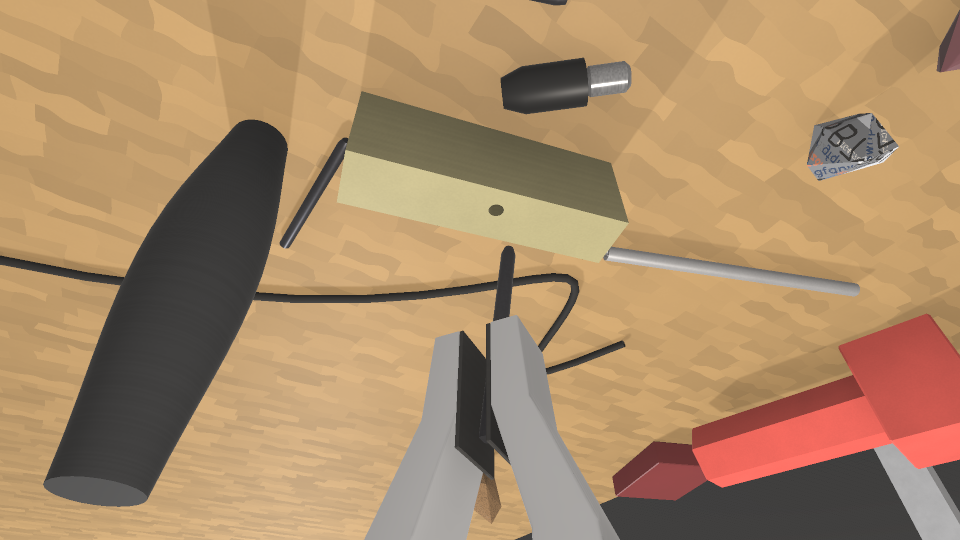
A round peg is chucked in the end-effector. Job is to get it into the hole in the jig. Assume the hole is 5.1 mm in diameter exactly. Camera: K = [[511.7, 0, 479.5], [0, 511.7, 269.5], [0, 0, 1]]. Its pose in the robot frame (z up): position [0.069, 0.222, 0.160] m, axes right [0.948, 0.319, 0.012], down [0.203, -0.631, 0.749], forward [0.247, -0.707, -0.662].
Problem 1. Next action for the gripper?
Tilt the round peg's back end 7.4 degrees to the right, pivoting on its tip. Shift the round peg 3 mm to the left and 8 mm nearer to the camera. Then push it straight in.
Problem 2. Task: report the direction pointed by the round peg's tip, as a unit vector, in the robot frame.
[0.12, 0.05, -0.99]
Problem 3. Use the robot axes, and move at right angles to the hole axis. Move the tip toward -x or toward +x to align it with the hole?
-x
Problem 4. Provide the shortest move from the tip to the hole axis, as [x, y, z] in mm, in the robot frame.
[-6.3, 6.0, 0.0]
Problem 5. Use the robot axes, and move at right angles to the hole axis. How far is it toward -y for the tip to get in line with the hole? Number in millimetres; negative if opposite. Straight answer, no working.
-6
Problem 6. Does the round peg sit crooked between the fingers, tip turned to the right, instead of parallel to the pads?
yes
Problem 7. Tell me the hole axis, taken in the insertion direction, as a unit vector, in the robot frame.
[0.00, 0.00, -1.00]
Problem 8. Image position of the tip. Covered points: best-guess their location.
(508, 248)
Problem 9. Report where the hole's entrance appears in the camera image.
(496, 210)
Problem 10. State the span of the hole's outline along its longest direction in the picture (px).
15
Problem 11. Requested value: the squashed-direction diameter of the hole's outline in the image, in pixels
11
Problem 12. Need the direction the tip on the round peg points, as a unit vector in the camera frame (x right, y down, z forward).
[0.12, -0.75, 0.65]
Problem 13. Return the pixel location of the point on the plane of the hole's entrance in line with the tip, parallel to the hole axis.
(507, 227)
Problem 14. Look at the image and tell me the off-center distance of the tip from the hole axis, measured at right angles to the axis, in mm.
9
